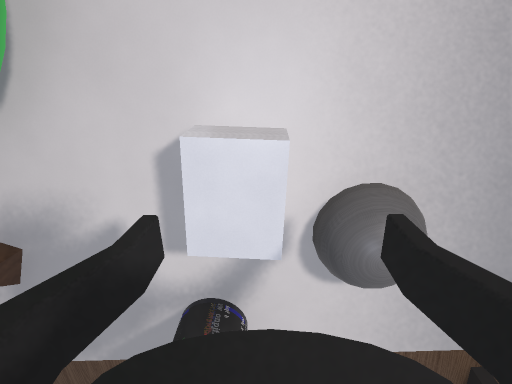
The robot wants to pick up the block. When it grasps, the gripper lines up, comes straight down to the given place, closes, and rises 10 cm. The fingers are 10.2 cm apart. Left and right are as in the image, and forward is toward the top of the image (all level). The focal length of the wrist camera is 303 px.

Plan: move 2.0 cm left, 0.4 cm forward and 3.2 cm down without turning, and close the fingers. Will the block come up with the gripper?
Yes

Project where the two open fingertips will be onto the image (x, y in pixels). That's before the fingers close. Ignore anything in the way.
[145, 200] and [327, 199]
